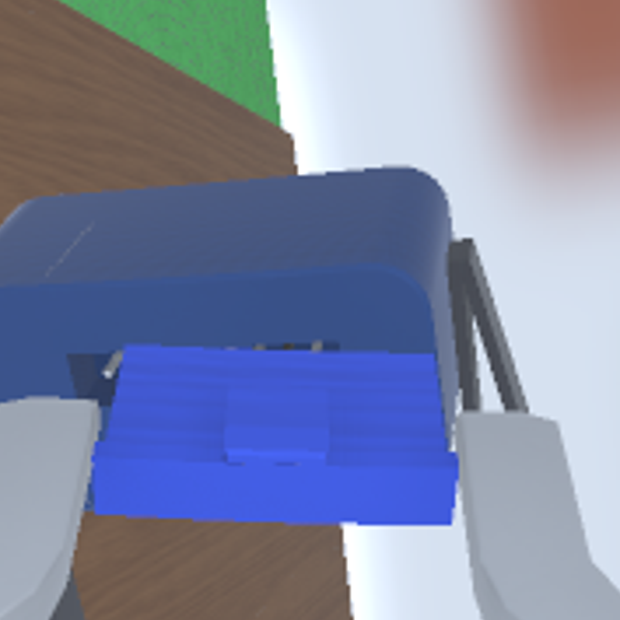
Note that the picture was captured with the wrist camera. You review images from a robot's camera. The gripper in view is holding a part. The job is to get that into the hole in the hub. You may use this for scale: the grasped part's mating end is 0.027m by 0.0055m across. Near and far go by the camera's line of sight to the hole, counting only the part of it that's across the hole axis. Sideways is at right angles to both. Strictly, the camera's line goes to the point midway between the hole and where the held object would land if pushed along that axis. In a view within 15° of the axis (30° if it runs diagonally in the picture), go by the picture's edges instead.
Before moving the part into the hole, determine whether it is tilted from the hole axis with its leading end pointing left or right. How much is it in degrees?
11° left
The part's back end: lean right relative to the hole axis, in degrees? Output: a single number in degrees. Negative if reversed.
11
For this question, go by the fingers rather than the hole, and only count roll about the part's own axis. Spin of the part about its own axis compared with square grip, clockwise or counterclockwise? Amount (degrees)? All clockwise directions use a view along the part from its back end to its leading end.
0°
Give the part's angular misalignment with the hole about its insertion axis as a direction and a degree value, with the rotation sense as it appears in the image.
clockwise 11 deg
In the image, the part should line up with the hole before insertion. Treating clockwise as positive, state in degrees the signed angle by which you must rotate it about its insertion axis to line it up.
-11°
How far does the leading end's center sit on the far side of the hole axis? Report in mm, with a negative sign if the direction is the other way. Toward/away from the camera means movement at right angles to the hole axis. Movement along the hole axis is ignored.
-10
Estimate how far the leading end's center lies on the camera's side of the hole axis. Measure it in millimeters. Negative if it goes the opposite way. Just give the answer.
10
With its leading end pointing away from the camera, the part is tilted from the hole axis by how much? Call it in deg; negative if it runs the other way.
-3
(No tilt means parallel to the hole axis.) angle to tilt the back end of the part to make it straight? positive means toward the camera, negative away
+3°
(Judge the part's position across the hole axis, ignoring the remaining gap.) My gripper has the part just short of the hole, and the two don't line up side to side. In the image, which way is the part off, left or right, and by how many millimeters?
Right, 6 mm
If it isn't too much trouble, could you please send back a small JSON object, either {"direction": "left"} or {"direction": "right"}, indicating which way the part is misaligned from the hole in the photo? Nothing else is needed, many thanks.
{"direction": "right"}
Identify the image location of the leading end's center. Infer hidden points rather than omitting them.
[278, 373]
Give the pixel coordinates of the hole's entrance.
[203, 376]
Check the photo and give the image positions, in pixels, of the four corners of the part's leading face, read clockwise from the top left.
[125, 342], [433, 351], [428, 401], [127, 392]
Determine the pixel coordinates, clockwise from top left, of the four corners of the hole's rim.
[66, 354], [338, 340], [346, 396], [78, 407]
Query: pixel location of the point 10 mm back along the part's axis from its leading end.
[276, 443]
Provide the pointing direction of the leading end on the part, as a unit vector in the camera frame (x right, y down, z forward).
[0.06, -0.35, 0.93]
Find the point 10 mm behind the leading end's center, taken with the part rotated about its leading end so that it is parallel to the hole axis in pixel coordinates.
[257, 430]
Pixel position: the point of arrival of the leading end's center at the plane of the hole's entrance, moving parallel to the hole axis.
[297, 323]
